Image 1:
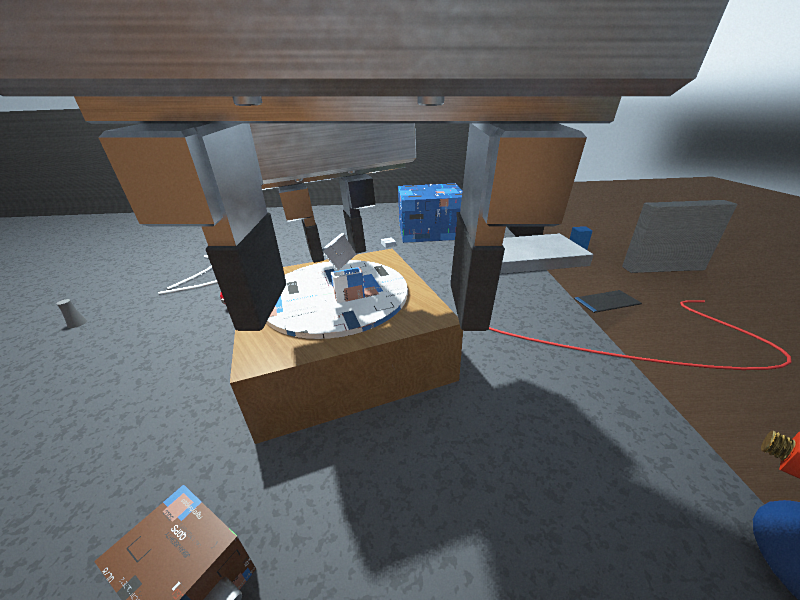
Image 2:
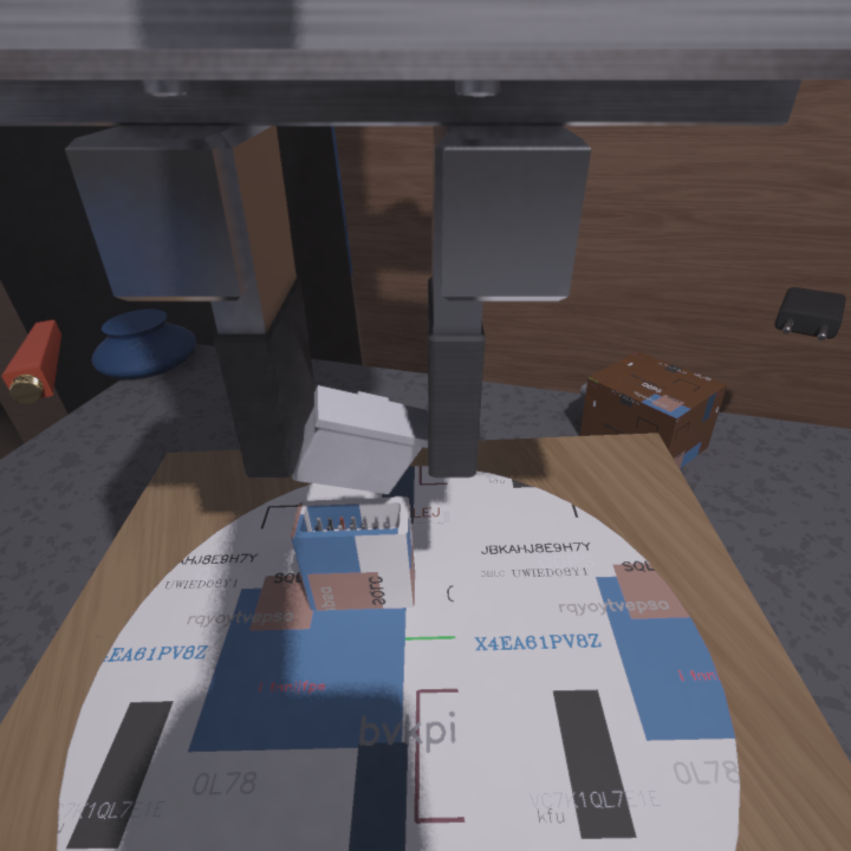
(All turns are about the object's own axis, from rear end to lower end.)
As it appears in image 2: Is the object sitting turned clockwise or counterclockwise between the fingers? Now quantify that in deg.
counterclockwise, 8.8 degrees
